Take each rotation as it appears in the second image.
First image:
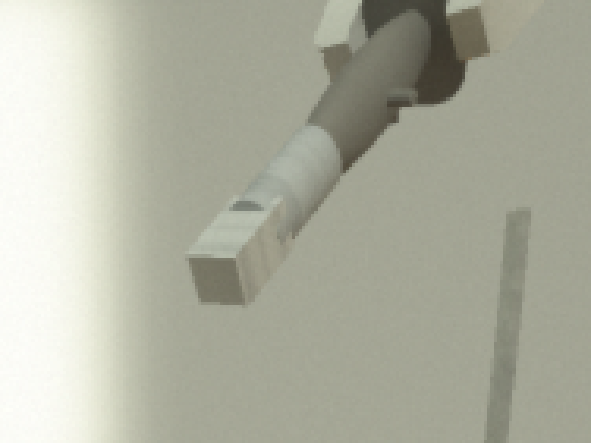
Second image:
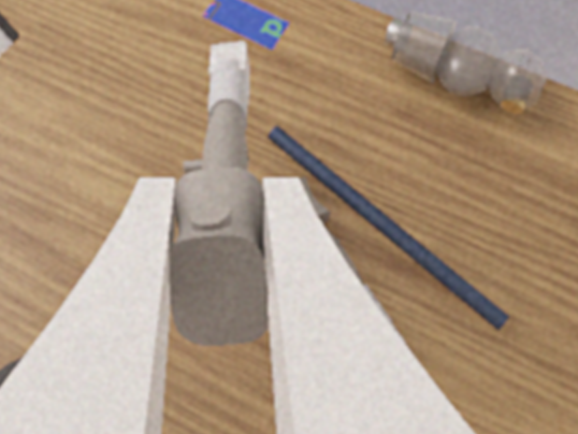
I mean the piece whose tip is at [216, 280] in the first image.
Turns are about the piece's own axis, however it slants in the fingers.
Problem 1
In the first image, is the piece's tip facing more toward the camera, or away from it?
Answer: Toward
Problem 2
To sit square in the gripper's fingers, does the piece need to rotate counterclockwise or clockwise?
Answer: Clockwise
